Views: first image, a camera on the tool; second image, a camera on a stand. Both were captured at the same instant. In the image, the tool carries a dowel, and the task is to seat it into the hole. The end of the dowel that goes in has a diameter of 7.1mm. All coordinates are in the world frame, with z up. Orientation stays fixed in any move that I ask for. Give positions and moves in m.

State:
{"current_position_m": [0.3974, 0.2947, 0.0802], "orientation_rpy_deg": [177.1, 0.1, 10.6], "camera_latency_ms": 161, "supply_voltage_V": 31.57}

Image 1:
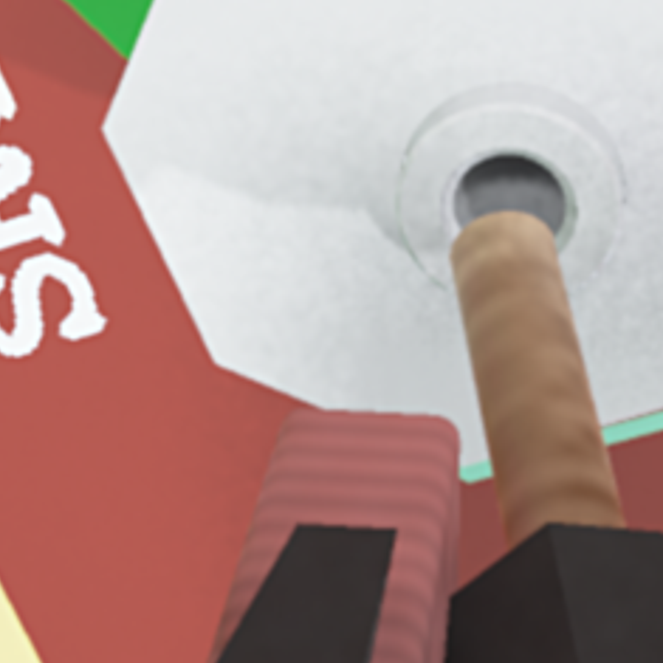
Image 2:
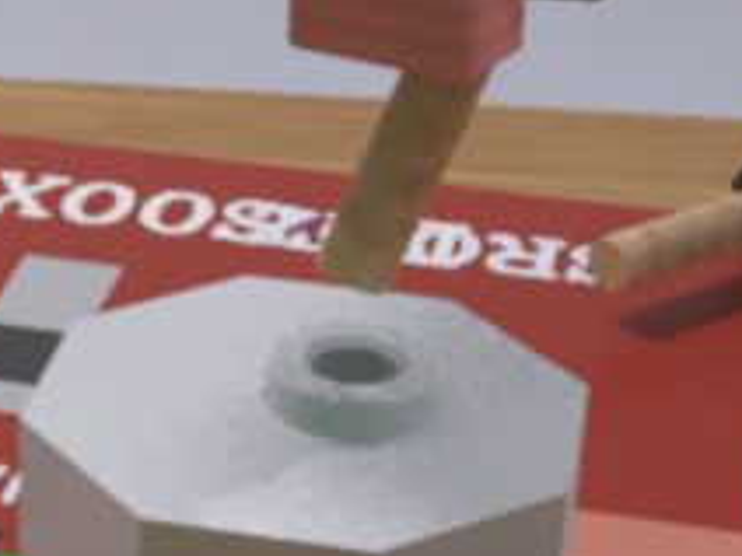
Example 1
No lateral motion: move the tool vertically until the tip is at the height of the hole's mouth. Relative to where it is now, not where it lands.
[0.0000, 0.0000, -0.0084]

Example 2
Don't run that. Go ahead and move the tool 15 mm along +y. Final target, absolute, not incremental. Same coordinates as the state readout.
[0.3974, 0.3097, 0.0802]
